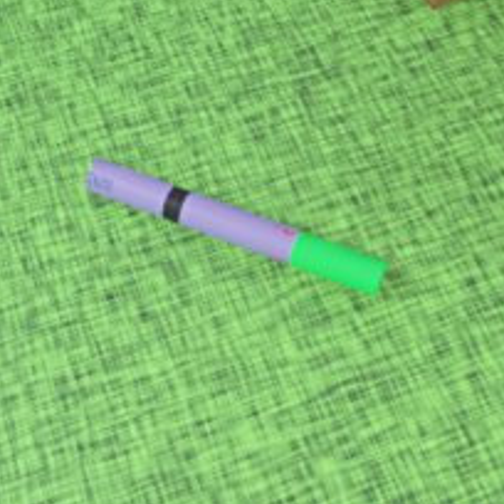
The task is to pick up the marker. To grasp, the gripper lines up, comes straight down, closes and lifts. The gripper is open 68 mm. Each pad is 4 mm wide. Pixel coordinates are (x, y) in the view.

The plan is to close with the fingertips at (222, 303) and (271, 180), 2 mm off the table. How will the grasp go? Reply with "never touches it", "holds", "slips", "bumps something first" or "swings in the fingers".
holds
